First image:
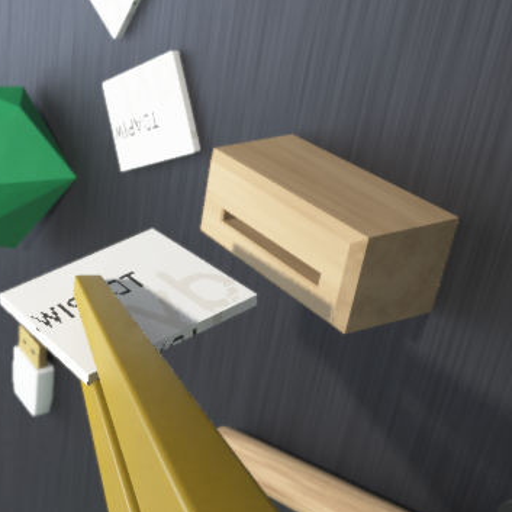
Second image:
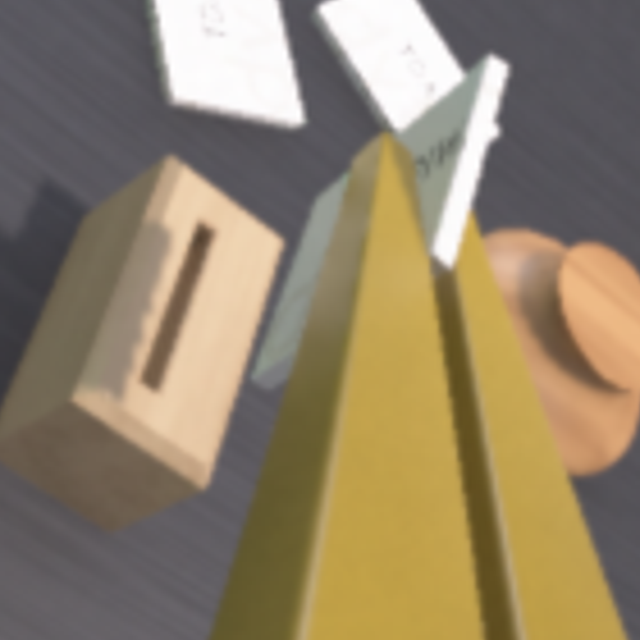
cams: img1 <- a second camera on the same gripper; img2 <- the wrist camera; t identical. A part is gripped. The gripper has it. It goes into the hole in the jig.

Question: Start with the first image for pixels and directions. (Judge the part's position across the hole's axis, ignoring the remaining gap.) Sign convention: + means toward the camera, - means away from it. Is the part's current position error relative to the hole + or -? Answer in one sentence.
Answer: The error is +.
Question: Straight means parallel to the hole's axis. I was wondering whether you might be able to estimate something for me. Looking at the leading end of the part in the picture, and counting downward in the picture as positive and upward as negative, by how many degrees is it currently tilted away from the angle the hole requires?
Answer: -10°
